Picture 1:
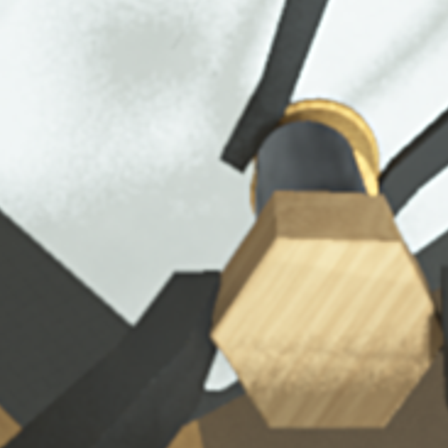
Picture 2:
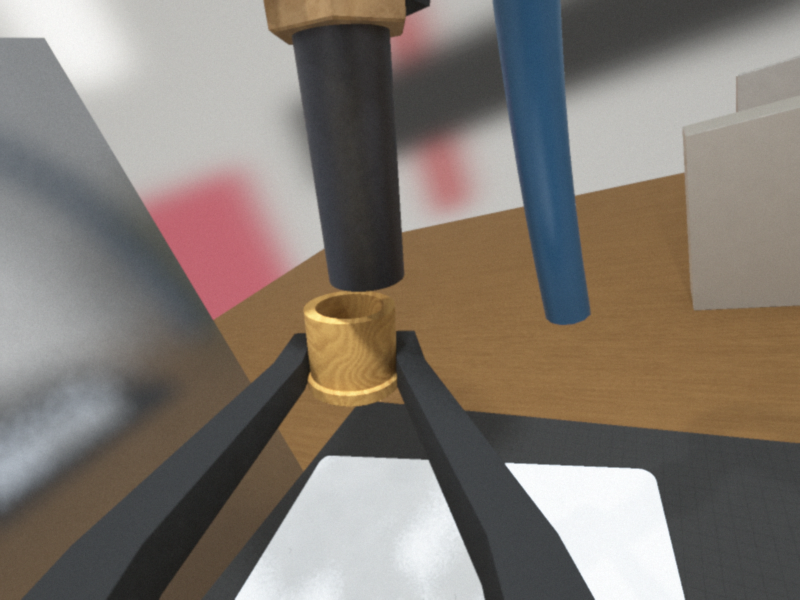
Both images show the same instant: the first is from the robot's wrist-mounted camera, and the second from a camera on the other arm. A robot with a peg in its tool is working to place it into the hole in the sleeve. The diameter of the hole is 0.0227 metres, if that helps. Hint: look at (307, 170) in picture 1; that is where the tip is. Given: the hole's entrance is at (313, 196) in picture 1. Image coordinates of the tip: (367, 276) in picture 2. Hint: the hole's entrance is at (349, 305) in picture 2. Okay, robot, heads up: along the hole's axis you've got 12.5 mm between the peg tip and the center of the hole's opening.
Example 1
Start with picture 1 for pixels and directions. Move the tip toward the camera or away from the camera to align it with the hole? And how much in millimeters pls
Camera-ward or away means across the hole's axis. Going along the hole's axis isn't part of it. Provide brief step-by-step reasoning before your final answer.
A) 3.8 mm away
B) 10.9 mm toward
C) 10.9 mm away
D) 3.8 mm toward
Picture 1: tip at (307, 170), hole at (313, 196)
Picture 2: tip at (367, 276), hole at (349, 305)
Let g be the gap along the axis, d the offset away from picture 1's camera, and s the offset to the right in picture 1
s ≈ -2.1 mm
In picture 1 it looks -5.6 mm out along the axis: 0.36 g + 0.93 d + 0.01 s = -5.6
In picture 2 it looks 8.3 mm out along the axis: 0.93 g + 0.34 d - 0.12 s = 8.3
Solving: g = 12.6 mm, d = -10.9 mm
Answer: C
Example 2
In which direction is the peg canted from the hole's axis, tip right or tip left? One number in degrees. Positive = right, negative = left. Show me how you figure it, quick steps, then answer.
Tip at (307, 170)
50 mm back along its center line: (320, 254)
If it were straight, that would be at (294, 267)
The difference has a component of 24.2 px right
At about 5.88 px/mm, that's 24.2 / 5.88 = 4.1 mm
Its rear end leans asin(4.1 / 50) = 5° that way, so its tip points left
Answer: -5
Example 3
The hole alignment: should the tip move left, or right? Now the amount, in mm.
right, 2.1 mm
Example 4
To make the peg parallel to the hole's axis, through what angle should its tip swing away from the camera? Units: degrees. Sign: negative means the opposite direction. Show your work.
Tip at (307, 170)
50 mm back along its center line: (320, 254)
If it were straight, that would be at (294, 267)
The difference has a component of 14.9 px toward the camera
At about 5.31 px/mm, that's 14.9 / 5.31 = 2.8 mm
Its rear end leans asin(2.8 / 50) = 3° that way, so its tip points away from the camera
Answer: -3
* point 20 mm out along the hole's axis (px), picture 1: (310, 229)
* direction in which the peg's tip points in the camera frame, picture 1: [-0.15, -0.33, 0.93]
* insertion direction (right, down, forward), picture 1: [-0.06, -0.37, 0.93]
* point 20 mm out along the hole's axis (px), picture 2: (345, 245)
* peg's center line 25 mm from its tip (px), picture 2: (357, 190)
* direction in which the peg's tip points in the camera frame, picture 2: [0.07, 0.89, 0.45]
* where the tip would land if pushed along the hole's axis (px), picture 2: (368, 315)
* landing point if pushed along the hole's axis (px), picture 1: (309, 152)
